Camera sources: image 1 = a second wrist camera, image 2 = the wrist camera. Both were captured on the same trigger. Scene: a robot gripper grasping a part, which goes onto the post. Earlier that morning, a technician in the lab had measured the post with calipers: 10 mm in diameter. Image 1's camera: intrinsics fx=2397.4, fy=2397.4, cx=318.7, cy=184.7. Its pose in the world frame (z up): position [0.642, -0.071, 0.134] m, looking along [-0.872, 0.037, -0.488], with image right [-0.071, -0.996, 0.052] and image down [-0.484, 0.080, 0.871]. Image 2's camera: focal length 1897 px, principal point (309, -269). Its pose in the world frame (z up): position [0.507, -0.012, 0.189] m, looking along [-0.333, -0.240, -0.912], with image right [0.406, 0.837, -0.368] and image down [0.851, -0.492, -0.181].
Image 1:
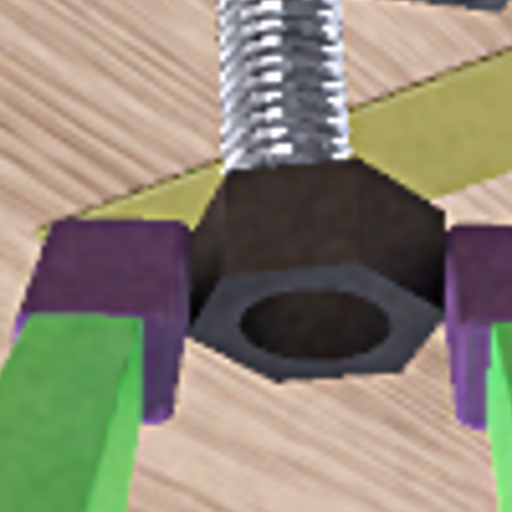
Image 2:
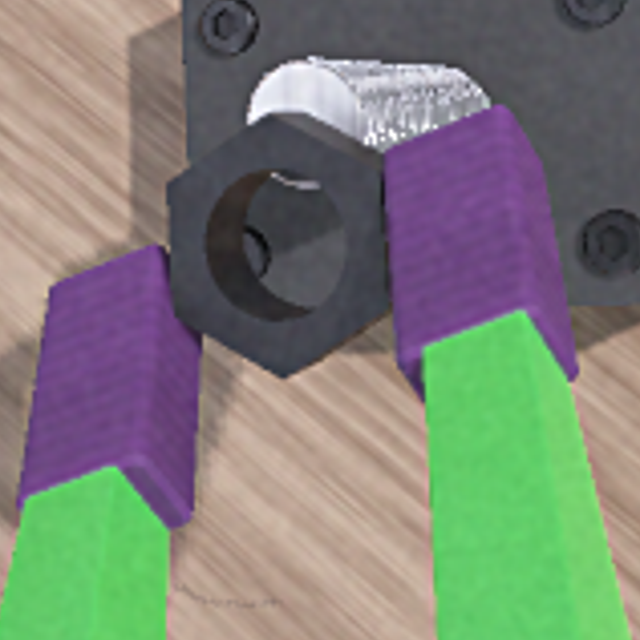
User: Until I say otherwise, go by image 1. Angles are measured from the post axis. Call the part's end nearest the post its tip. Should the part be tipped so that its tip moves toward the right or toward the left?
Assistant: Its tip should move toward the left.

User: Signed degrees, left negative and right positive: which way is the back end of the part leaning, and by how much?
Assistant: -4°

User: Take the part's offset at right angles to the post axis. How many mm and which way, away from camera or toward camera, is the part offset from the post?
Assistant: 8.1 mm toward the camera.

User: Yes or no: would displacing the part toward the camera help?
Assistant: No

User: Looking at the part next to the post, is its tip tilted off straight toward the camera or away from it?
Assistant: Its tip is tilted off away from the camera.

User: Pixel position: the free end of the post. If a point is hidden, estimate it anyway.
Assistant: (291, 249)

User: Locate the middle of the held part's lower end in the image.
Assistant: (317, 220)

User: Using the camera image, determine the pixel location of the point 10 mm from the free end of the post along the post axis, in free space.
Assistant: (298, 372)

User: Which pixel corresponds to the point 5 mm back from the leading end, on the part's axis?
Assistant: (316, 281)

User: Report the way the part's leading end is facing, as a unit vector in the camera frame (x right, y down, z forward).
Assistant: [0.01, -0.85, 0.52]

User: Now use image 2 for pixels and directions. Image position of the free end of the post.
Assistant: (303, 123)

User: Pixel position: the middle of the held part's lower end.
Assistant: (310, 234)

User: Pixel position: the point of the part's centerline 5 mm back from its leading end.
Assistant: (290, 240)

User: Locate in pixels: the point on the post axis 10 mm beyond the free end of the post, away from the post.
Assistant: (252, 124)

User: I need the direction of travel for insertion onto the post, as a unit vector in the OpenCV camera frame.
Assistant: [0.37, 0.18, 0.91]

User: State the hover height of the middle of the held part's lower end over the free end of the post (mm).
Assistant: 2.0

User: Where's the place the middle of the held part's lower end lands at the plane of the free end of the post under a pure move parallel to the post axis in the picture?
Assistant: (320, 233)

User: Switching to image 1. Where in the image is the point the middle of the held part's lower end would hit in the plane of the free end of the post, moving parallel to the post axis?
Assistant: (315, 195)
